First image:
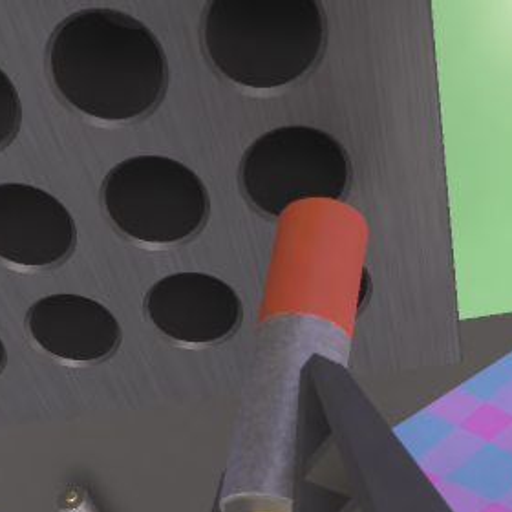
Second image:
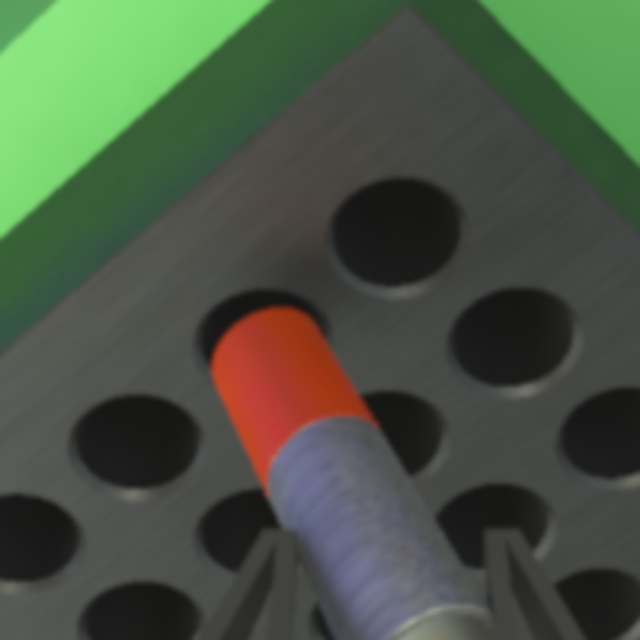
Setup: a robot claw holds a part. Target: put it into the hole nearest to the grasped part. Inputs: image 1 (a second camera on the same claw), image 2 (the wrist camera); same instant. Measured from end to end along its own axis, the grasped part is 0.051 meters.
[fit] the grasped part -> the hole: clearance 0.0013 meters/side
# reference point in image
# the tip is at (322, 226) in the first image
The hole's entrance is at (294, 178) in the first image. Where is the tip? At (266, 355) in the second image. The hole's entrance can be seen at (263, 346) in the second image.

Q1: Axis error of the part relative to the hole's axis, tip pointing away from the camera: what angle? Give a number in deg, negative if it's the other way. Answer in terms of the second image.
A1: +1
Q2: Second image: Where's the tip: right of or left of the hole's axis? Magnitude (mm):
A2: 0 mm
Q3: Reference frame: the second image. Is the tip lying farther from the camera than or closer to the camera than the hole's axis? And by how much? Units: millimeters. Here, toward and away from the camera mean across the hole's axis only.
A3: closer, 5 mm
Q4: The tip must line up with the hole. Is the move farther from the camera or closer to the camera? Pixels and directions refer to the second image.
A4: farther
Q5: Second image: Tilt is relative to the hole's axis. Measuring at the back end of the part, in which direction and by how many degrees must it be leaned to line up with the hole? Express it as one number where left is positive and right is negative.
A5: +18°
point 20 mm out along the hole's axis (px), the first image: (294, 253)
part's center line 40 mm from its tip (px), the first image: (282, 451)
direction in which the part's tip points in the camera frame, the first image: [0.19, -0.89, 0.42]
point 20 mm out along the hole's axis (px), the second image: (264, 452)
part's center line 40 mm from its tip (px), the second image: (392, 589)
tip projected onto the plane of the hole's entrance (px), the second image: (265, 312)
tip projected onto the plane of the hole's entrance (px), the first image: (321, 194)
